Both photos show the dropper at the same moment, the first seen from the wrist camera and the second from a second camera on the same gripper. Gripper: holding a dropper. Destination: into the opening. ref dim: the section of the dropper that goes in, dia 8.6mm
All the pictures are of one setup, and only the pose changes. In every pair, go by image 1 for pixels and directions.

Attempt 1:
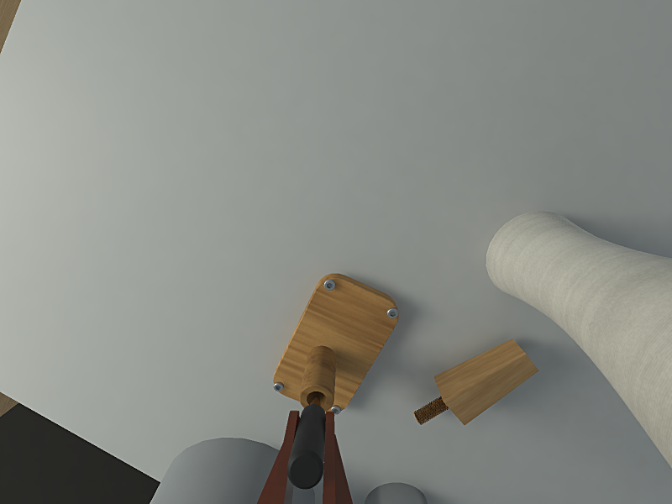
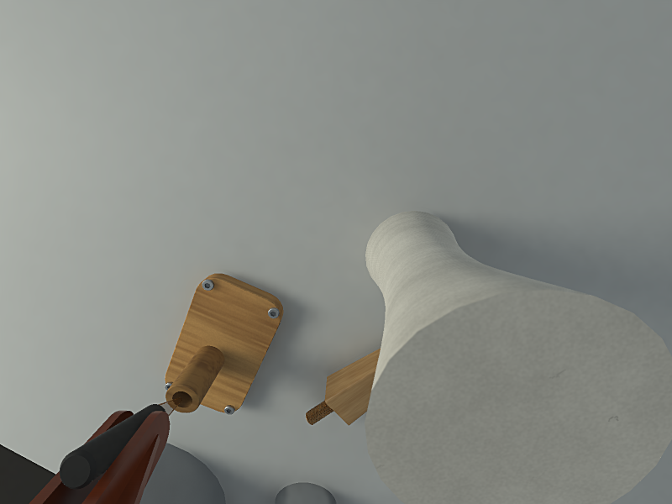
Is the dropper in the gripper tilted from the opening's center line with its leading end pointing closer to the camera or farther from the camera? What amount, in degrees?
25° farther
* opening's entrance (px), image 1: x=316, y=399
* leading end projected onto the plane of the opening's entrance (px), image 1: x=316, y=397

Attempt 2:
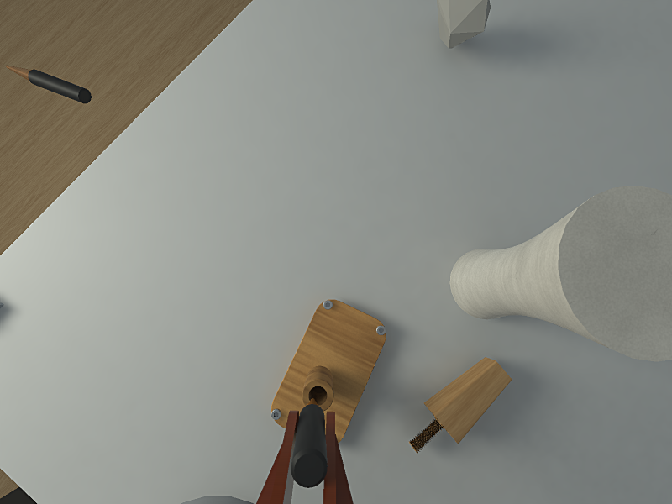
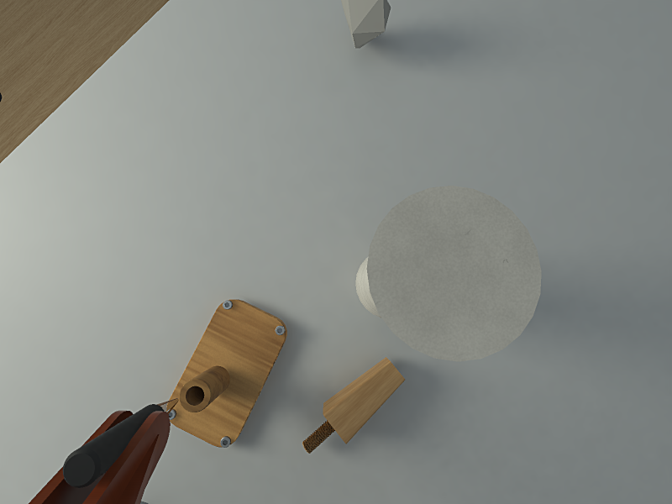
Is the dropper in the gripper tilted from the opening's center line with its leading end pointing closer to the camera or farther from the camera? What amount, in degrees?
1° farther
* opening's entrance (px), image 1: x=317, y=395
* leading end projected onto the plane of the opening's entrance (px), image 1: x=314, y=390
